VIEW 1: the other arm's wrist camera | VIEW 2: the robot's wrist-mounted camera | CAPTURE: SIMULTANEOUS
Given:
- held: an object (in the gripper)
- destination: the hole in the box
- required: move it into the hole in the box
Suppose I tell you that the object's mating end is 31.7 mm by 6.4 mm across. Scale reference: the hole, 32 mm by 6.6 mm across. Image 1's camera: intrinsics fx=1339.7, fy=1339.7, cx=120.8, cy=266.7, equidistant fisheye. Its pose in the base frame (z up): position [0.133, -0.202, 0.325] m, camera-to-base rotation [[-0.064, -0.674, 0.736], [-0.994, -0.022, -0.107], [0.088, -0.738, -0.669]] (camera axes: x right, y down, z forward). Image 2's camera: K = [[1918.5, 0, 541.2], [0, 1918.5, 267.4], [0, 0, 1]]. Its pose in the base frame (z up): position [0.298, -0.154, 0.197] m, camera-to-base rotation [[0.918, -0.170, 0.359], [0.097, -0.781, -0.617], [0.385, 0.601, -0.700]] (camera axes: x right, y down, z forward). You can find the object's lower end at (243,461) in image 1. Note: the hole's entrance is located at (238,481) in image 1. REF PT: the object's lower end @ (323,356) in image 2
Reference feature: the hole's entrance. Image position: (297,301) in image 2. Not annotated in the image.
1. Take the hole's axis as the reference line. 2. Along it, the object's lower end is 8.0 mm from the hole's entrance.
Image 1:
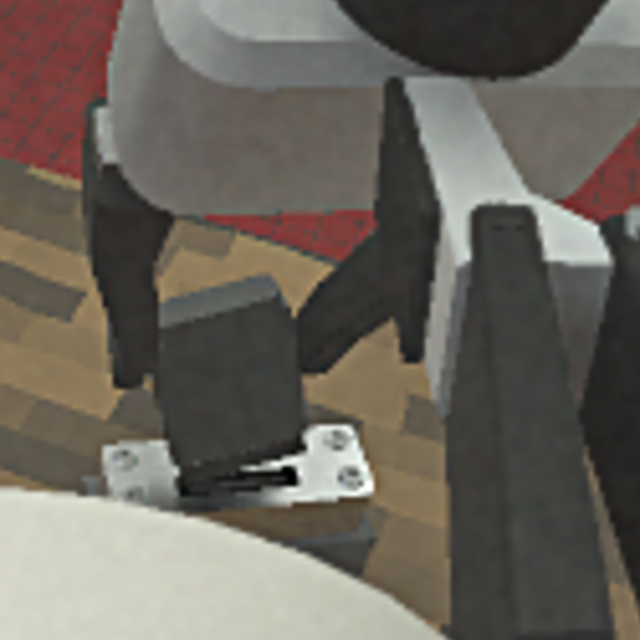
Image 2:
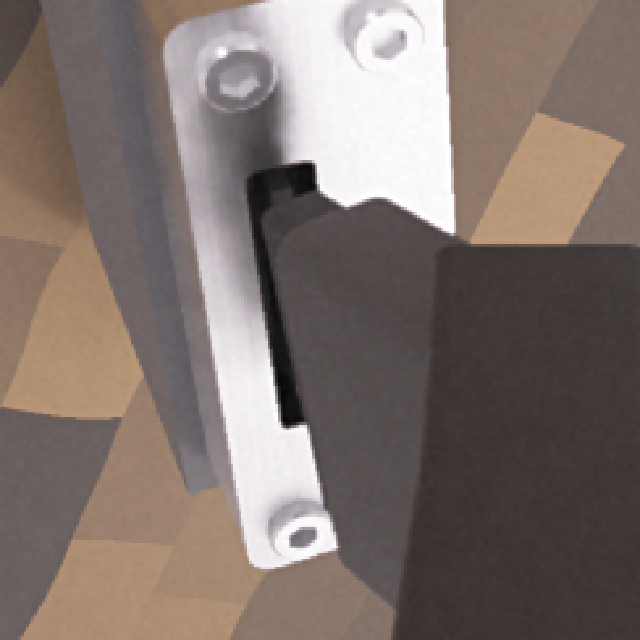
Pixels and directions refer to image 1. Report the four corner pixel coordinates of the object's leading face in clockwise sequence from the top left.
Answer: (179,470), (301,437), (308,452), (183,486)

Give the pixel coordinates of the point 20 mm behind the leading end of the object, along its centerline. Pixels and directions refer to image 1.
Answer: (230,399)

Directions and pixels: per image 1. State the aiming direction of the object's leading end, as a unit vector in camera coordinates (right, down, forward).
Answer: [0.20, 0.83, 0.51]

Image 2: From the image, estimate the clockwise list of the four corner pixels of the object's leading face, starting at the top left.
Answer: (257,211), (322,186), (382,487), (324,515)

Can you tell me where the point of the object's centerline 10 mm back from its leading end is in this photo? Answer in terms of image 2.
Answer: (379,397)

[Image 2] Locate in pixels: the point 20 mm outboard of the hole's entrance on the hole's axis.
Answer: (366,445)

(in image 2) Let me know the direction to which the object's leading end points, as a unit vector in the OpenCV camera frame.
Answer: [-0.57, -0.32, 0.76]

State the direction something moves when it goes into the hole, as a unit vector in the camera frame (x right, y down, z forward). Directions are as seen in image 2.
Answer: [-0.39, -0.60, 0.70]

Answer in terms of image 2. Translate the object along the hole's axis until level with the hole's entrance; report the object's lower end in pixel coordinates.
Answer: (297,302)

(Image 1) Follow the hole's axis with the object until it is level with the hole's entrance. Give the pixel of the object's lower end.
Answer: (238,481)

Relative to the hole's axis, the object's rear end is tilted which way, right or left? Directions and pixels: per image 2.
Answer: Right

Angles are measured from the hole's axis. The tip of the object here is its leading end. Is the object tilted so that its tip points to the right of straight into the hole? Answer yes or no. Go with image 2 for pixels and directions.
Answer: no

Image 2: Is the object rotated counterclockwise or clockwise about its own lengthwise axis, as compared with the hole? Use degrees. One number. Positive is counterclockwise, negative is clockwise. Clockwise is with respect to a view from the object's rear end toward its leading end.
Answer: -1

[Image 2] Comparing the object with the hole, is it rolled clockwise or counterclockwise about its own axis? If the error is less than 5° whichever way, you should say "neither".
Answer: neither

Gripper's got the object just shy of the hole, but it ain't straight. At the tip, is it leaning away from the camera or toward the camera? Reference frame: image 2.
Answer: Away

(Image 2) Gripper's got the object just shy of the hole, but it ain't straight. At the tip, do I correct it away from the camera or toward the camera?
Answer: Toward

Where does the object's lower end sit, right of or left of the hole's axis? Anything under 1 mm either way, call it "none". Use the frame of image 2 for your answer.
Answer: none

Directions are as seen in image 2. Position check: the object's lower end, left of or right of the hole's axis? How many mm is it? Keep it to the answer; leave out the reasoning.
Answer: 0.0 mm

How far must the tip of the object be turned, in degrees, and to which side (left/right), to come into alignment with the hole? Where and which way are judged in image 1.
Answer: 19 degrees, left

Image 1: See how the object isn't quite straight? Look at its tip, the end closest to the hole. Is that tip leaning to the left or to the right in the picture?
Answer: Right
